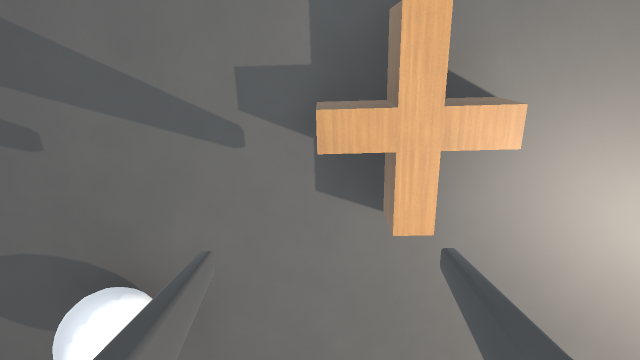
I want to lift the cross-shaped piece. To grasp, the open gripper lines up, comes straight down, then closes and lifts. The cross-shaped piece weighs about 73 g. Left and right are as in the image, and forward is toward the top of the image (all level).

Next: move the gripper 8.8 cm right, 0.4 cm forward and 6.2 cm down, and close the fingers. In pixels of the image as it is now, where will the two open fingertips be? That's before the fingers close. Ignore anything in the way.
(398, 197) and (563, 195)

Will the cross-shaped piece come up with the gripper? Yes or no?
No
